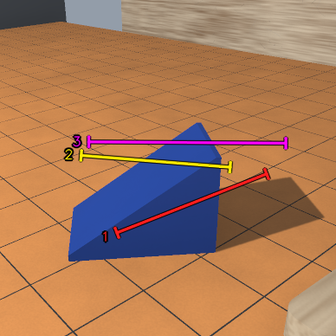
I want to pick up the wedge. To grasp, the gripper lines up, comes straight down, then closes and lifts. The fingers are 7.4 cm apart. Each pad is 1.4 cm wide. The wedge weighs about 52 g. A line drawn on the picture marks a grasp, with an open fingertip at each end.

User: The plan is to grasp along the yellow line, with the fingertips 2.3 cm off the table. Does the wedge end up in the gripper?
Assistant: No
